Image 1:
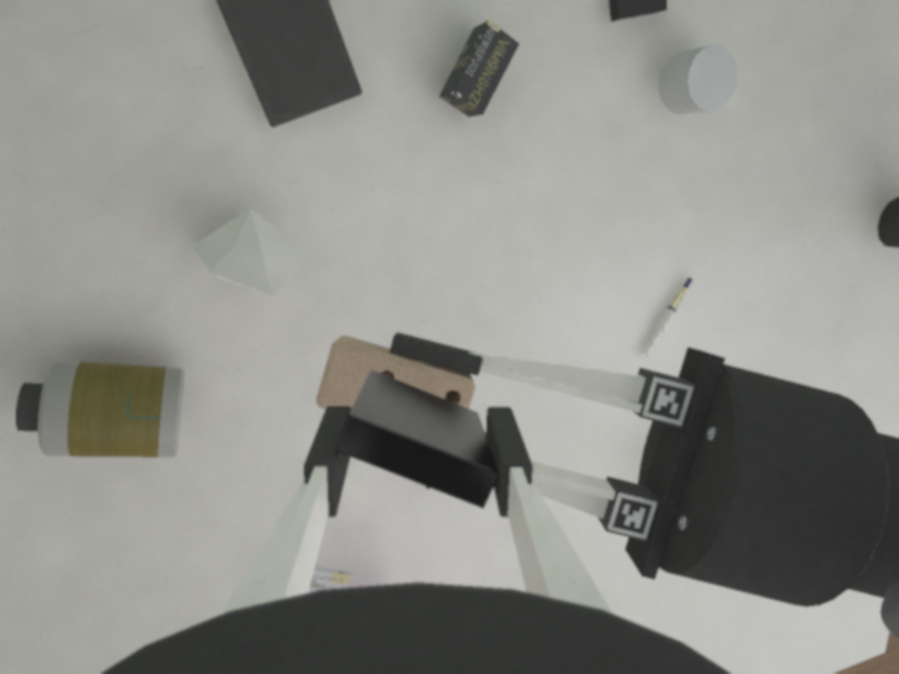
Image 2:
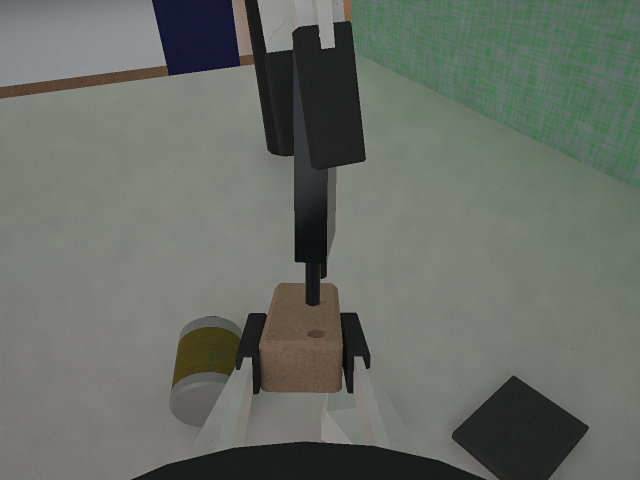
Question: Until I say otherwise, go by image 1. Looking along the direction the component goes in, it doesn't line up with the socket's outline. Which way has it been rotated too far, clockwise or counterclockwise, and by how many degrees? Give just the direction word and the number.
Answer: clockwise 5

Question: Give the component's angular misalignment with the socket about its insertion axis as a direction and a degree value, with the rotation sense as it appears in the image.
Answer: clockwise 5 deg

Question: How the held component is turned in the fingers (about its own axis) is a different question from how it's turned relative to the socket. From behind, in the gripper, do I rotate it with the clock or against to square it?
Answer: against
